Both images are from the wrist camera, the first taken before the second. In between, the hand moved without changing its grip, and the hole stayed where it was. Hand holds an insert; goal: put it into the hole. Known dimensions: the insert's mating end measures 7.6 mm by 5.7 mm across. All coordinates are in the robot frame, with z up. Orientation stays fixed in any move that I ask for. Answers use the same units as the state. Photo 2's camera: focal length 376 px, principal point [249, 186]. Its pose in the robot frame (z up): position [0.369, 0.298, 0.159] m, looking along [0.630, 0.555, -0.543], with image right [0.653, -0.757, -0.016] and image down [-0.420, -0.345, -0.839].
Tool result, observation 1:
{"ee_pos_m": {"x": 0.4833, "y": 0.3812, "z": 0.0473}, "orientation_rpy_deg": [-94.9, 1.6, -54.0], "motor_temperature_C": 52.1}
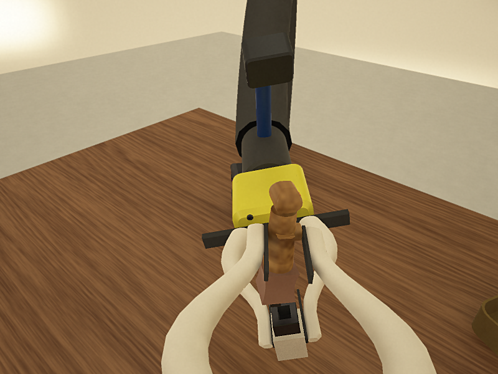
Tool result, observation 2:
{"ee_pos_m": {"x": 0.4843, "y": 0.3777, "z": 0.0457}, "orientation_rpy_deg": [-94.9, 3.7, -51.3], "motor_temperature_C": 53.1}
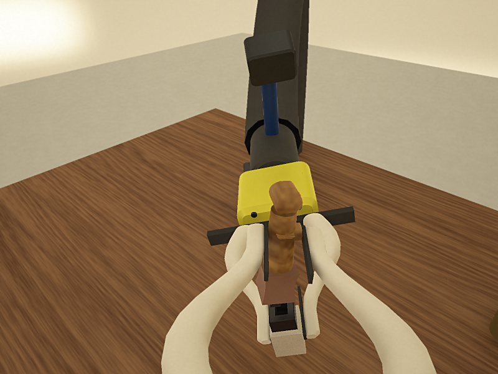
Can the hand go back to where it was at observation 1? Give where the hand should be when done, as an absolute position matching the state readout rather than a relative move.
{"x": 0.4833, "y": 0.3812, "z": 0.0473}
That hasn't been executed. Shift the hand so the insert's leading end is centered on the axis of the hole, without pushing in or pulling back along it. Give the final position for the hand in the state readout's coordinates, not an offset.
{"x": 0.4880, "y": 0.3777, "z": 0.0462}
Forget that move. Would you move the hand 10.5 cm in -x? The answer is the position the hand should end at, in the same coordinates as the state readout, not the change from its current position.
{"x": 0.3793, "y": 0.3777, "z": 0.0457}
